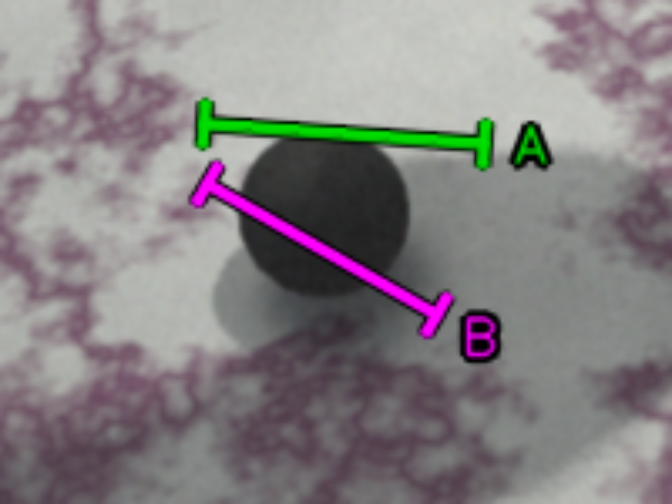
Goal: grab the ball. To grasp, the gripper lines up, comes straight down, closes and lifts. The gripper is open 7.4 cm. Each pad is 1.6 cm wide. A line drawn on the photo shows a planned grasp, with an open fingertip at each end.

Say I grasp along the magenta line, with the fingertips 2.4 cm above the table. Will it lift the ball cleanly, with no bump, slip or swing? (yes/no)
yes
